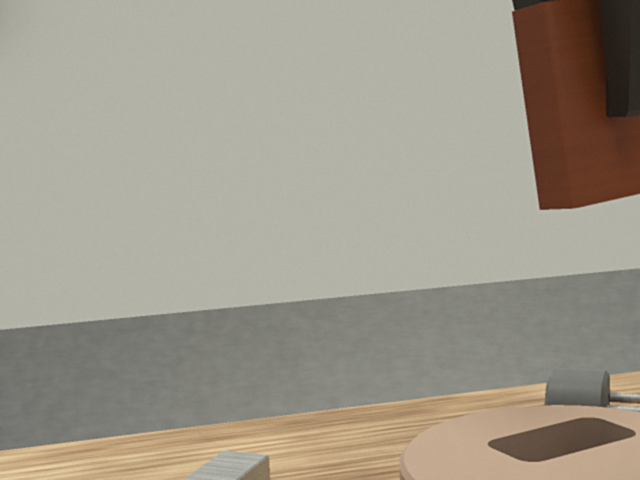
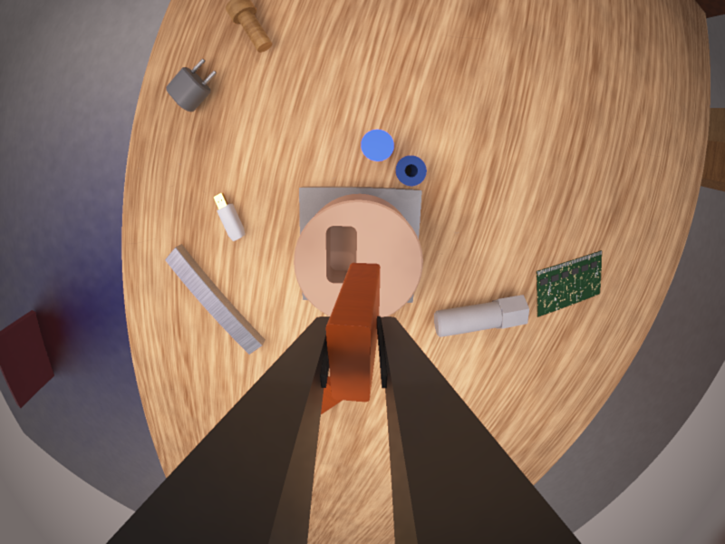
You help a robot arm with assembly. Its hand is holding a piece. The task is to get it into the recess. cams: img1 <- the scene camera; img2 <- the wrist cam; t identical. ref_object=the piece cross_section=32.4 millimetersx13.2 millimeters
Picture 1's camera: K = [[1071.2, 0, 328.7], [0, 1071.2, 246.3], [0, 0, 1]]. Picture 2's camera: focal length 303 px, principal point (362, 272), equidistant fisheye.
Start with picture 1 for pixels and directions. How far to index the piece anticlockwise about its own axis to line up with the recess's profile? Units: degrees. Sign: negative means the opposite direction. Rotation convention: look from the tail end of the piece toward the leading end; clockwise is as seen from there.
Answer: -2
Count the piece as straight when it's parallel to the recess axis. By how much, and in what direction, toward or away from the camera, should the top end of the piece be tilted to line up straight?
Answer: 2° toward the camera
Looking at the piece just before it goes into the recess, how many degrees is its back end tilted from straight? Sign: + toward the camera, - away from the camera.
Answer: -2°
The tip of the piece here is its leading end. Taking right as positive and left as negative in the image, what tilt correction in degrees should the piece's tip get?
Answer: -7°
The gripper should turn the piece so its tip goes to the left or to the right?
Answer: So the tip goes to the left.
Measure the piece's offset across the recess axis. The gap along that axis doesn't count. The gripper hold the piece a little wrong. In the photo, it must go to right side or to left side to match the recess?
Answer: Left side
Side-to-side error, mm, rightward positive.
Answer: 10.6 mm
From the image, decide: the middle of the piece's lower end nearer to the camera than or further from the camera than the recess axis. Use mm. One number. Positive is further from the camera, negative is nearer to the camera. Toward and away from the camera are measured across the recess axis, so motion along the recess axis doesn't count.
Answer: -10.5
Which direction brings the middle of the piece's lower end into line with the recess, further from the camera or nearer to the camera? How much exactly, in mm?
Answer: further, 10.5 mm
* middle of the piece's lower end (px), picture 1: (604, 198)
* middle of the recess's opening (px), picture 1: (562, 438)
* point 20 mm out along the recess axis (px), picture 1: (561, 365)
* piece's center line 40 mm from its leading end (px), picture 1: (582, 33)
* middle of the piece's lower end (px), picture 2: (365, 296)
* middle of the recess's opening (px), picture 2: (341, 255)
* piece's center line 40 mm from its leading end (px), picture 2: (352, 352)
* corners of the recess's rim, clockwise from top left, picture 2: (325, 225), (357, 226), (356, 283), (326, 283)
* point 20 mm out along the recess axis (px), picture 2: (339, 265)
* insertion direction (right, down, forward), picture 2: [0.00, -0.34, 0.94]
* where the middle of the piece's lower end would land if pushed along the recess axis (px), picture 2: (364, 255)
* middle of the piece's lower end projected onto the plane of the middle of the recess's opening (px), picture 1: (604, 453)
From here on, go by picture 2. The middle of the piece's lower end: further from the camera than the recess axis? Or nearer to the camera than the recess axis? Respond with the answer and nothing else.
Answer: nearer
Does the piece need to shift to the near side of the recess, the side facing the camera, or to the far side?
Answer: far
